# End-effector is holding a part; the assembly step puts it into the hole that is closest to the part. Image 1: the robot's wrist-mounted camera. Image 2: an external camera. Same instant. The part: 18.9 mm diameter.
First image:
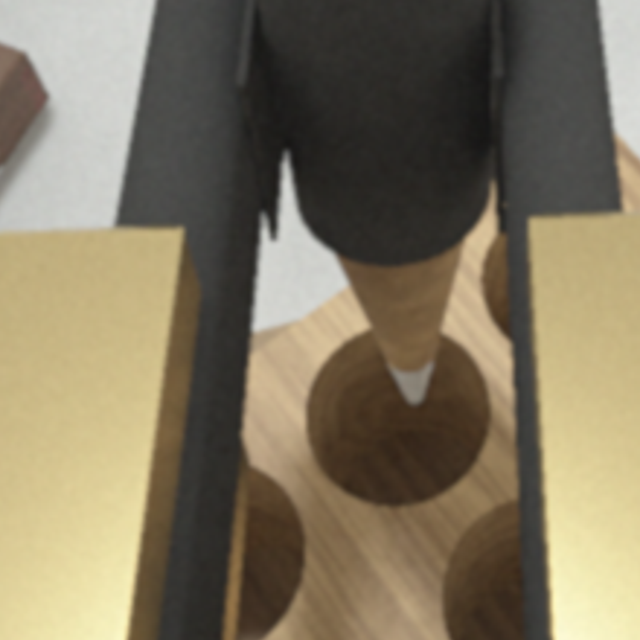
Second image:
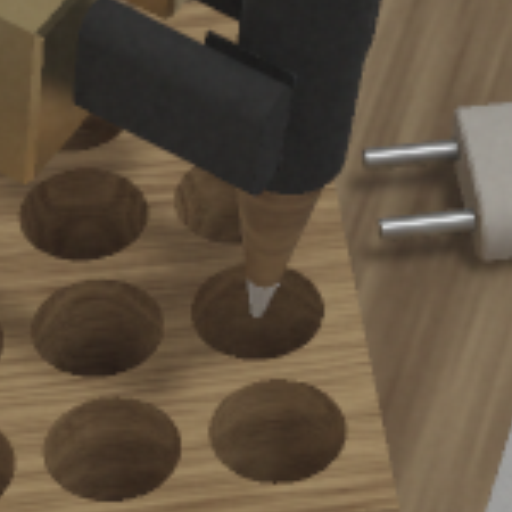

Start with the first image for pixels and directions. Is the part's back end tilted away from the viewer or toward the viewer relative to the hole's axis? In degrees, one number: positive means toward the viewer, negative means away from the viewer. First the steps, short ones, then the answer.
If it were straight, the part would be seen about 20° from end-on
It's seen about 28° from end-on
Its back end leans 28 - 20 = 8° away from the viewer, so its bottom points toward the viewer
Answer: -8
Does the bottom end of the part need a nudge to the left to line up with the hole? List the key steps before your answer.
Bottom at (414, 395), hole at (398, 411)
Gap along the axis ≈ 1.9 mm
Pushed straight in, it lands at (415, 401)
Its miss has a component of 19.3 px to the right
Scale that way ≈ 8.6 px/mm
Offset = 19.3 / 8.6 = 2.2 mm
Answer: yes
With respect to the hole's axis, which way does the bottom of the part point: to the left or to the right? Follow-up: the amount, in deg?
left, 2°
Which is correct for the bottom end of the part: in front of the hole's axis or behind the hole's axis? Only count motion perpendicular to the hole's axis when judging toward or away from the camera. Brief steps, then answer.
The first image: bottom at (414, 395), hole at (398, 411)
The second image: bottom at (257, 313), hole at (257, 310)
Let g be the gap along the axis, d the offset away from the first image's camera, and s the offset to the right in the first image
s ≈ 2.2 mm
In the first image it looks 1.3 mm out along the axis: 0.33 g + 0.94 d - 0.02 s = 1.3
In the second image it looks -0.4 mm out along the axis: 0.68 g - 0.25 d - 0.69 s = -0.4
Solving: g = 1.9 mm, d = 0.8 mm
Answer: behind
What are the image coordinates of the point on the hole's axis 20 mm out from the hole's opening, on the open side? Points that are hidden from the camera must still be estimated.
(384, 347)
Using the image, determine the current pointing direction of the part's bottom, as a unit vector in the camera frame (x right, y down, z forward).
[0.02, 0.69, 0.72]
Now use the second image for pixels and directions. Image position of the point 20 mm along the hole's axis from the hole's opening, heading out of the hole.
(254, 224)
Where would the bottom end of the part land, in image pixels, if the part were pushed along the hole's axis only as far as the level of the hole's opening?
(257, 321)
